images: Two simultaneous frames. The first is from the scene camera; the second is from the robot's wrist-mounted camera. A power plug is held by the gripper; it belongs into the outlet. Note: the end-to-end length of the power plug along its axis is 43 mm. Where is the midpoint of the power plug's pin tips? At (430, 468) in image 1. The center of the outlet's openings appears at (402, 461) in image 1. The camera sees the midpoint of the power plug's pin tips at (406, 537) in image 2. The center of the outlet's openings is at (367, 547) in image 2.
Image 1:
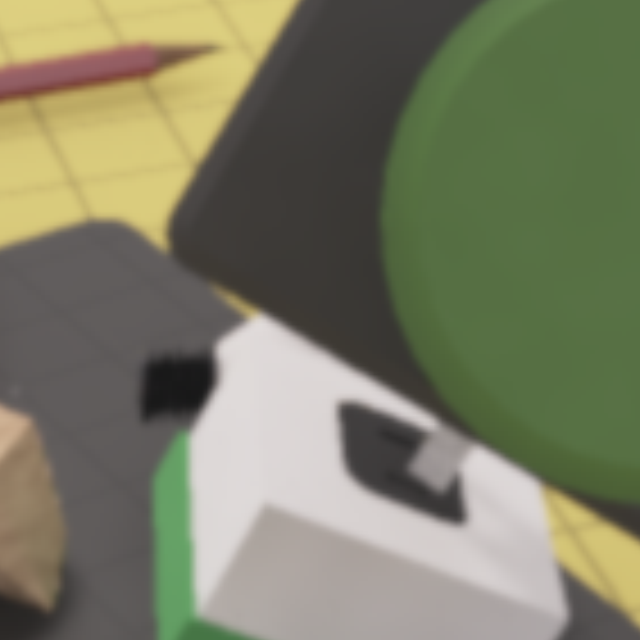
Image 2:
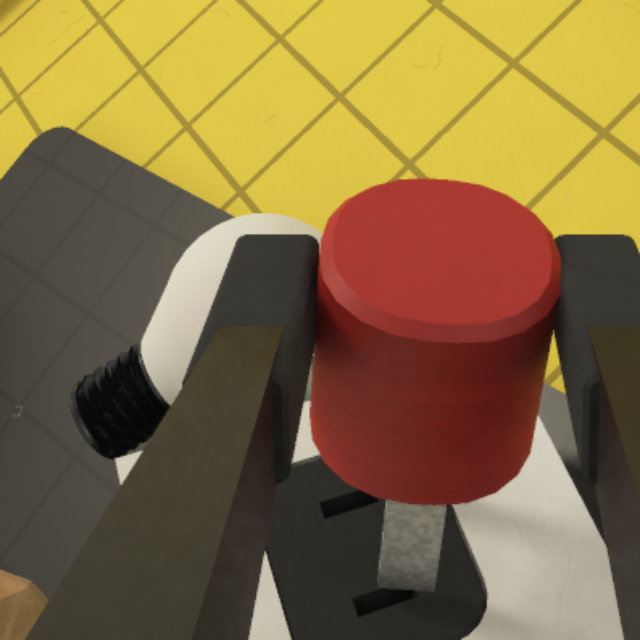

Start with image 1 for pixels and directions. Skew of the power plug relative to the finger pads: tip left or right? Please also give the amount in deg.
Can't tell exactly from this view: probably between 12.0° left and 19.0° right. A closer look or another angle would help.
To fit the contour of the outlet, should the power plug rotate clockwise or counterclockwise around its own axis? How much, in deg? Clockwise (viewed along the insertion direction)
20.4° counterclockwise
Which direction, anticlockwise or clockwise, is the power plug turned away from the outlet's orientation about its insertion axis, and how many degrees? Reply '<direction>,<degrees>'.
clockwise,20.4
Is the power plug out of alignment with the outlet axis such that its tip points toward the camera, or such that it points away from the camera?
toward
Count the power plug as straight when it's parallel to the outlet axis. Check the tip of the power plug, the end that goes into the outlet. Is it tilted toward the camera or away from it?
Toward the camera
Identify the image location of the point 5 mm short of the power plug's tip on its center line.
(449, 444)
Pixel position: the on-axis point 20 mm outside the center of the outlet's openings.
(462, 360)
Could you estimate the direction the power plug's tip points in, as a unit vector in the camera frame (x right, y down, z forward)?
[-0.56, 0.75, 0.35]
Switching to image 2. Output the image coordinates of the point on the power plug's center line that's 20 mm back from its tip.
(421, 413)
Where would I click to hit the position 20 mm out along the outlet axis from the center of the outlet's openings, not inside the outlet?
(361, 441)
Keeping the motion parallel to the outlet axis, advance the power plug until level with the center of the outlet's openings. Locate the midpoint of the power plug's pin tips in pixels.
(406, 542)
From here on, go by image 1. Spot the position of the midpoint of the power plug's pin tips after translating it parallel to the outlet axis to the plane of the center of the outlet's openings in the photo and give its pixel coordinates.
(427, 474)
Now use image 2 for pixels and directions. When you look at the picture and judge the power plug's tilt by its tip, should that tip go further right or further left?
The tip should go further right.
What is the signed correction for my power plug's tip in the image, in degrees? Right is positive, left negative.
5.8°
